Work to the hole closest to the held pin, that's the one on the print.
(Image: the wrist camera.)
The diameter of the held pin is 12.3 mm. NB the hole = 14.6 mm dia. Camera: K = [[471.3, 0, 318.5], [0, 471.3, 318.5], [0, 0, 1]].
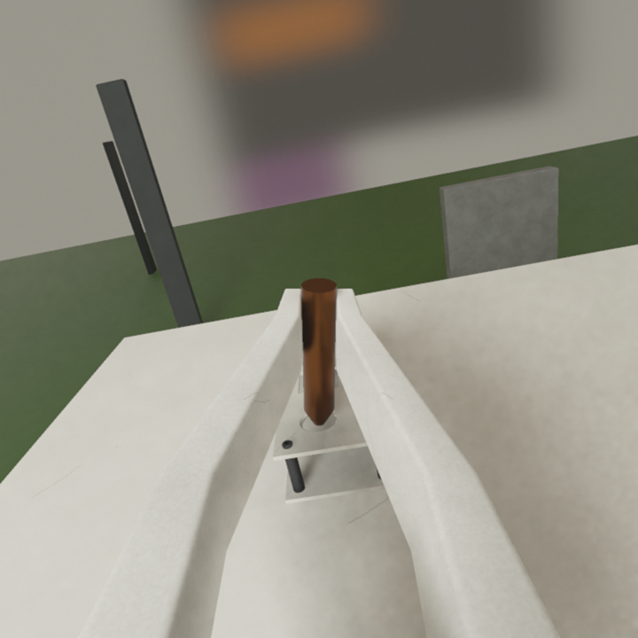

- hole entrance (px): (318, 419)
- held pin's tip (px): (319, 421)
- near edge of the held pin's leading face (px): (319, 425)
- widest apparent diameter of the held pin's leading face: 12 px
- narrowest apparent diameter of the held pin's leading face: 8 px
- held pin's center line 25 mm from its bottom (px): (319, 371)
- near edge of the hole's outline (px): (321, 429)
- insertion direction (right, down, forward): [0.19, 0.90, 0.39]
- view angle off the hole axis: 55.1°
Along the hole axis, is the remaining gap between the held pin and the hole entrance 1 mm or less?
yes
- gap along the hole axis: 1 mm
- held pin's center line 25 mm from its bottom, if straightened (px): (306, 369)
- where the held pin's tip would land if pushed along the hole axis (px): (319, 423)
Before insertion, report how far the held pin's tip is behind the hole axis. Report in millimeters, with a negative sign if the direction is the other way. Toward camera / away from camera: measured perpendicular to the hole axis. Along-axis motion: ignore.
-3
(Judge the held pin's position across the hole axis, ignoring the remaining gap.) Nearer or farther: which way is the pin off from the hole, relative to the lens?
Nearer
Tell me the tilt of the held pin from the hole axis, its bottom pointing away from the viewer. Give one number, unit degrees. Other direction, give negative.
6.9
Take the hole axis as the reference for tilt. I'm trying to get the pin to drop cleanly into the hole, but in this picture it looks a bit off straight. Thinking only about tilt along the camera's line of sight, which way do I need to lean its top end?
Away from the camera
